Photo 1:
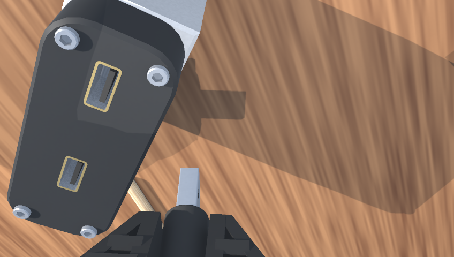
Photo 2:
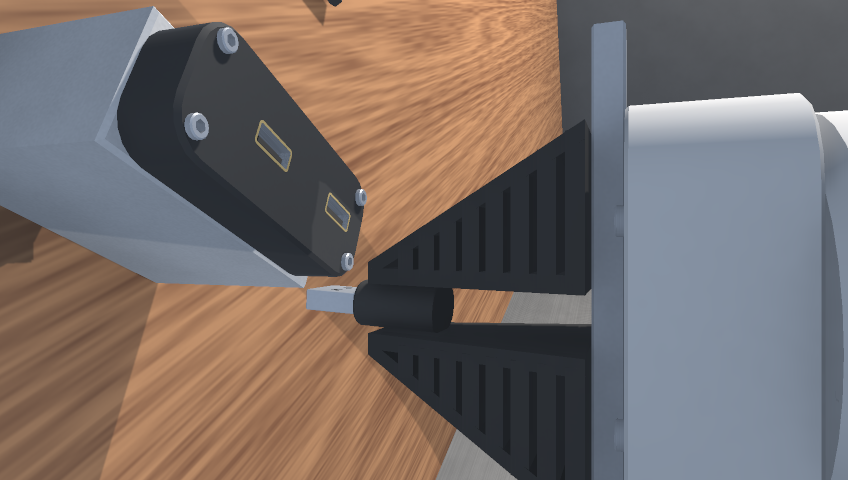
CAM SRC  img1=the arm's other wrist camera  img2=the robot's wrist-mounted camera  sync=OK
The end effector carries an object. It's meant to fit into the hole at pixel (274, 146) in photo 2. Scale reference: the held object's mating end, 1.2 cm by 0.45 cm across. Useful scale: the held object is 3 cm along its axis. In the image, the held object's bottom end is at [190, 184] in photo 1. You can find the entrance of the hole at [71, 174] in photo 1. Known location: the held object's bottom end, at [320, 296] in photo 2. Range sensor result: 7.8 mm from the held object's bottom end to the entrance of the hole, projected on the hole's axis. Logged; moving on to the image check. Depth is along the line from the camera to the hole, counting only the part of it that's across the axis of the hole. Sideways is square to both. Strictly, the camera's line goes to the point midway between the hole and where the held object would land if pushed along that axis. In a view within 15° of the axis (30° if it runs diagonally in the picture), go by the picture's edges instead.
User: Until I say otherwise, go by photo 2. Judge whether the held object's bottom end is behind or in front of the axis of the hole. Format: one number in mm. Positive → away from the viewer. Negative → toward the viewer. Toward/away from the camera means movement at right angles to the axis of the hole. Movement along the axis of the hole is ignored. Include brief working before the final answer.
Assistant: Photo 2: tip at [320, 296], hole at [274, 146]
Photo 1: tip at [190, 184], hole at [71, 174]
Let g be the gap along the axis, d the offset away from photo 2's camera, and s the offset downward in photo 2
s ≈ 34.1 mm
In photo 2 it looks 6.5 mm out along the axis: 0.83 g + 0.56 d - 0.09 s = 6.5
In photo 1 it looks -7.9 mm out along the axis: 0.77 g - 0.55 d - 0.32 s = -7.9
Solving: g = 7.8 mm, d = 5.5 mm
Answer: 5.5

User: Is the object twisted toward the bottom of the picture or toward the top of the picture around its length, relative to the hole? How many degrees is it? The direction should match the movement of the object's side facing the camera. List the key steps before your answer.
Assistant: Across its tip, its midline runs from [319, 306] to [320, 286]
Matched to the hole, that would run from [317, 306] to [322, 287]
So it's rolled about 25° toward the bottom of the picture
Answer: Down, 25 degrees

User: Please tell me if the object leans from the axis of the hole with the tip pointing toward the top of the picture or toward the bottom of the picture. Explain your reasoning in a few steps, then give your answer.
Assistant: Tip at [320, 296]
30 mm back along its center line: [443, 308]
If it were straight, that would be at [444, 301]
The difference has a component of 6.3 px toward the bottom of the picture
At about 4.71 px/mm, that's 6.3 / 4.71 = 1.3 mm
Its rear end leans asin(1.3 / 30) = 2° that way, so its tip points toward the top of the picture
Answer: Up

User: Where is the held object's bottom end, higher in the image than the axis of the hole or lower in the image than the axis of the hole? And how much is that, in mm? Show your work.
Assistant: Tip at [320, 296], hole at [274, 146]
Gap along the axis ≈ 7.8 mm
Pushed straight in, it lands at [290, 295]
Its miss has a component of 148.8 px toward the bottom of the picture
Scale that way ≈ 4.37 px/mm
Offset = 148.8 / 4.37 = 34.1 mm
Answer: Lower, 34.1 mm
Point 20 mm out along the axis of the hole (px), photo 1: [43, 235]
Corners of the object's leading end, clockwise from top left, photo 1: [180, 167], [199, 167], [200, 199], [182, 199]
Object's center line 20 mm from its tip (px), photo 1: [184, 254]
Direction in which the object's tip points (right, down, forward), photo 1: [-0.01, -0.63, 0.78]
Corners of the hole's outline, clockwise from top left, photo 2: [261, 121], [290, 152], [286, 170], [256, 140]
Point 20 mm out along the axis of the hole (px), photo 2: [354, 141]
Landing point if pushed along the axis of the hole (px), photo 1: [193, 162]
